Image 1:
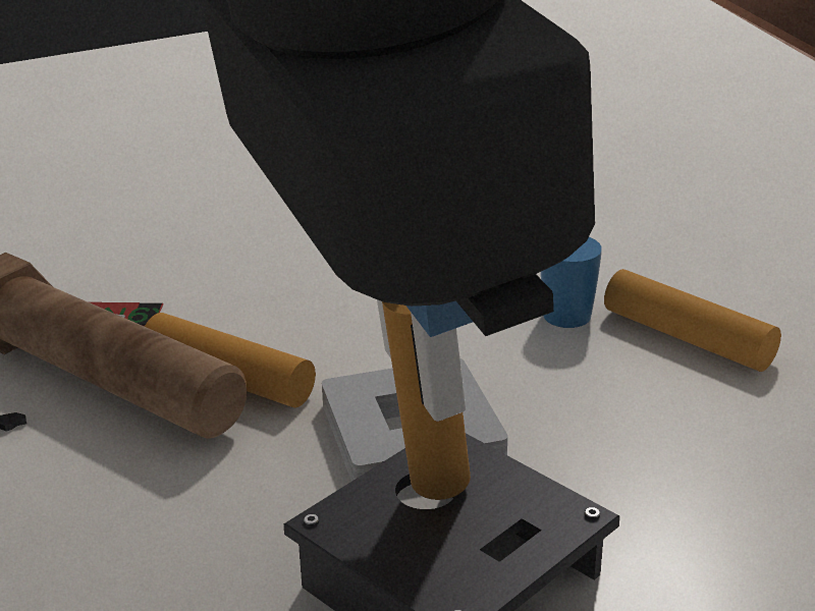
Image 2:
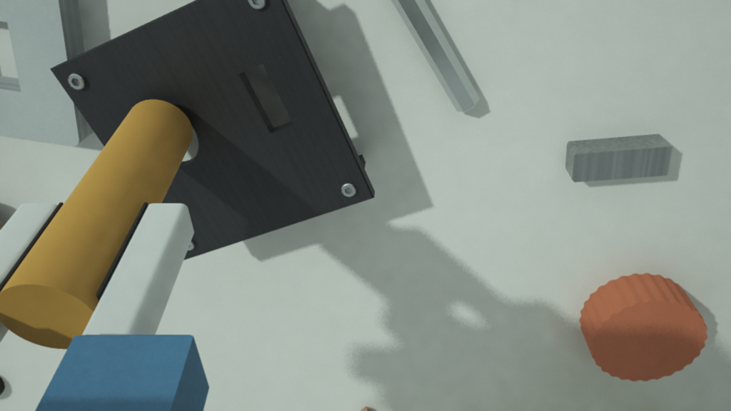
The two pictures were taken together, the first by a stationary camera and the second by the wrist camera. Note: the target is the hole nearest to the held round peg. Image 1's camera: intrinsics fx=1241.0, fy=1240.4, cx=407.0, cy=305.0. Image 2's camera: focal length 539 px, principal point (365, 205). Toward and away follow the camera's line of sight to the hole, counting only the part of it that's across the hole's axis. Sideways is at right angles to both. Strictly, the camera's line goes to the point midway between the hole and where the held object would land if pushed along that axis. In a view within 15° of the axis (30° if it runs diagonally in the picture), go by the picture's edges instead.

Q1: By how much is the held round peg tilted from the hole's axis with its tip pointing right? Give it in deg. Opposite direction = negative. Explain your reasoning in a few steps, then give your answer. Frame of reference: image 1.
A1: Tip at (440, 478)
20 mm back along its center line: (433, 426)
If it were straight, that would be at (440, 420)
The difference has a component of 7.1 px left
At about 3.61 px/mm, that's 7.1 / 3.61 = 2.0 mm
Its rear end leans asin(2.0 / 20) = 6° that way, so its tip points right
Final answer: 6
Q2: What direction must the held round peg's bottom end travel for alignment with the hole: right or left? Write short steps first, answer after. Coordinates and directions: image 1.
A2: Tip at (440, 478), hole at (425, 489)
Gap along the axis ≈ 2.8 mm
Pushed straight in, it lands at (440, 485)
Its miss has a component of 14.6 px right
Scale that way ≈ 3.49 px/mm
Offset = 14.6 / 3.49 = 4.2 mm
Final answer: Left
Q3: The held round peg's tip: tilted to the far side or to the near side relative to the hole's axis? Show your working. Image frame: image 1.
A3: If it were straight, the held round peg would be seen about 52° from end-on
It's seen about 46° from end-on
Its rear end leans 52 - 46 = 6° to the near side, so its tip points to the far side
Final answer: Far side
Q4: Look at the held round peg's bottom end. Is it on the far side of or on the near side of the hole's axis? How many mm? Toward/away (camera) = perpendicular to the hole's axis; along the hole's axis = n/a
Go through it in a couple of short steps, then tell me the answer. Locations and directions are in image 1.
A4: Image 1: tip at (440, 478), hole at (425, 489)
Image 2: tip at (160, 128), hole at (167, 139)
Let g be the gap along the axis, d the offset away from image 1's camera, and s the offset to the right in image 1
s ≈ 4.2 mm
In image 1 it looks 3.2 mm out along the axis: 0.78 g + 0.62 d = 3.2
In image 2 it looks -3.2 mm across the axis (right is positive): -0.92 d - 0.4 s = -3.2
Solving: g = 2.8 mm, d = 1.7 mm
Final answer: Far side, 1.7 mm
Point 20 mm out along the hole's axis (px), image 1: (425, 432)
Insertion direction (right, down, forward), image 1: [0.02, 0.87, 0.50]
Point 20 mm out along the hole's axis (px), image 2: (136, 171)
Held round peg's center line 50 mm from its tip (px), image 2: (84, 256)
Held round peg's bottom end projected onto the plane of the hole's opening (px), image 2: (164, 124)
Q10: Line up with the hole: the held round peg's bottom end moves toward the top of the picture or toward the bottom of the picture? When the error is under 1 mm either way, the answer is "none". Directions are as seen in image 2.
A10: Down
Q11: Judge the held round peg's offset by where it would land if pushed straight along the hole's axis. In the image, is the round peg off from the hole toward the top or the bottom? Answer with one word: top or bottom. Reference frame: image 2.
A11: top
